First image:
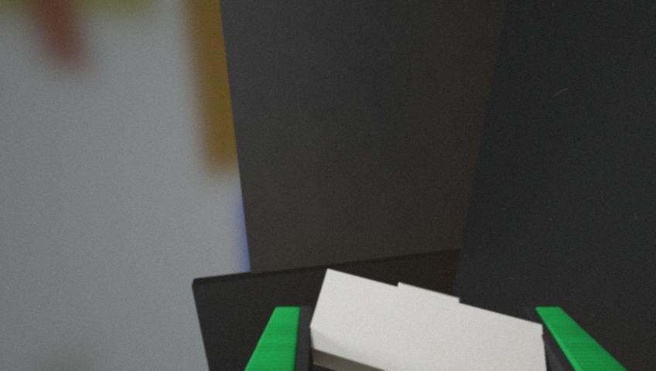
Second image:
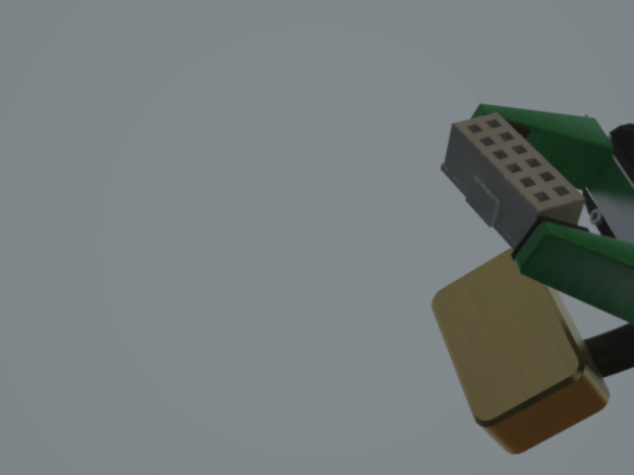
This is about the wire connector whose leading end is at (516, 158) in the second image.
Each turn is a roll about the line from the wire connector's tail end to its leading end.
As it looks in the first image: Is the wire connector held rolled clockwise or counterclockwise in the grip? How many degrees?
Clockwise, 16°
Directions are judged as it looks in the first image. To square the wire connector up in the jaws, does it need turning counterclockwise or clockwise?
Counterclockwise
